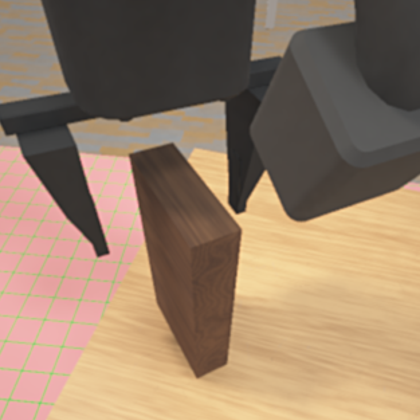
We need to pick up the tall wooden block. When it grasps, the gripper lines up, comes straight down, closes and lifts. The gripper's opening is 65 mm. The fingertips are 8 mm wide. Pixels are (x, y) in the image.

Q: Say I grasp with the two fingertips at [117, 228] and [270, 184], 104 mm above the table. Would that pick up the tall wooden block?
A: Yes
